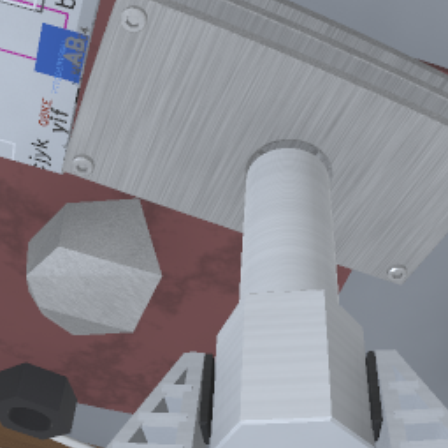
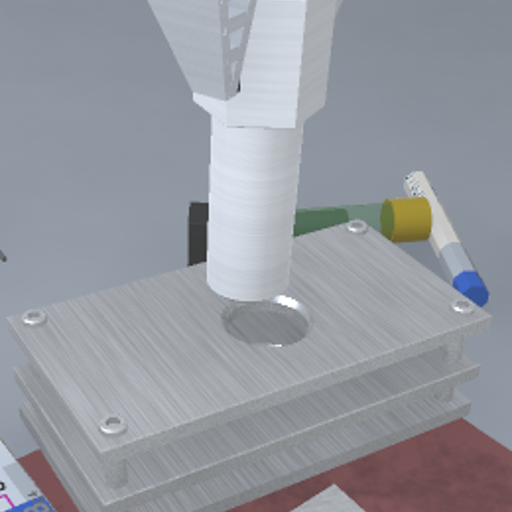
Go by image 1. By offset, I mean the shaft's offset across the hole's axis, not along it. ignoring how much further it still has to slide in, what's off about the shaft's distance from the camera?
it's too close
